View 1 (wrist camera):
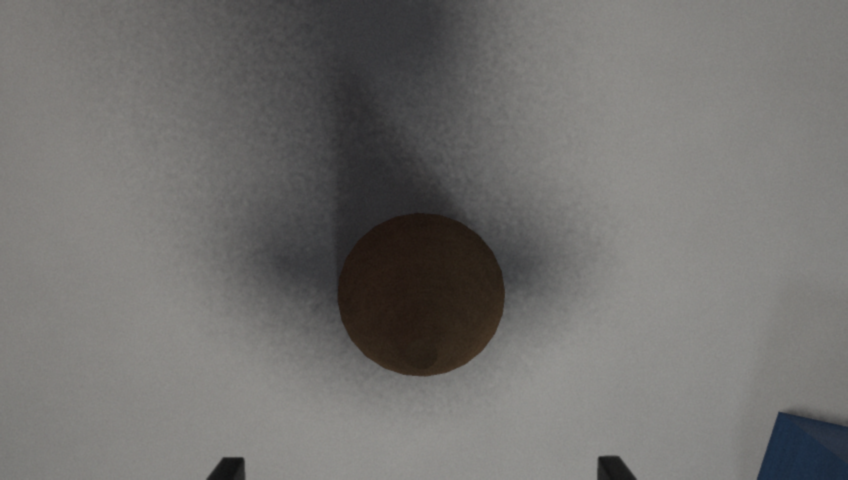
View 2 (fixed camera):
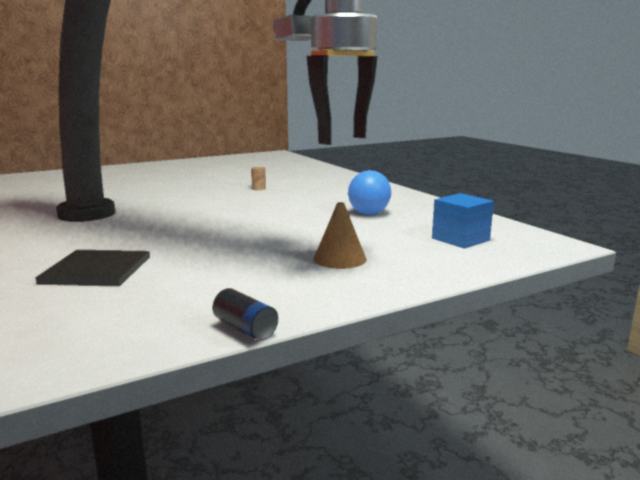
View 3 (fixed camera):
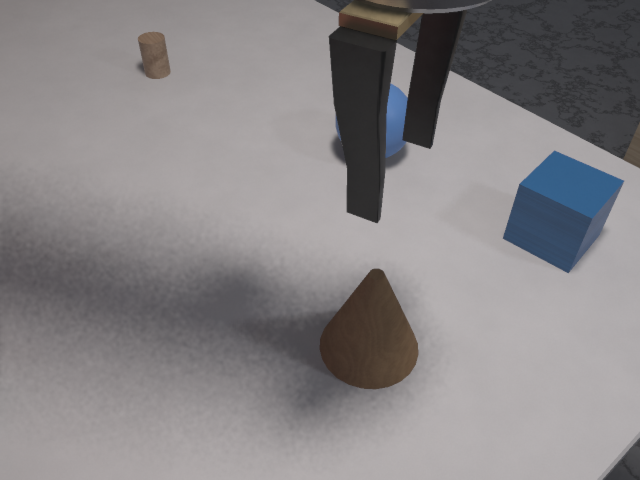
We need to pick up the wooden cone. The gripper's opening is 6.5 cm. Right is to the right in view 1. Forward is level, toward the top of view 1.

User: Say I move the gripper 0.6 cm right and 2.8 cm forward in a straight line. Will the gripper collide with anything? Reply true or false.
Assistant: false
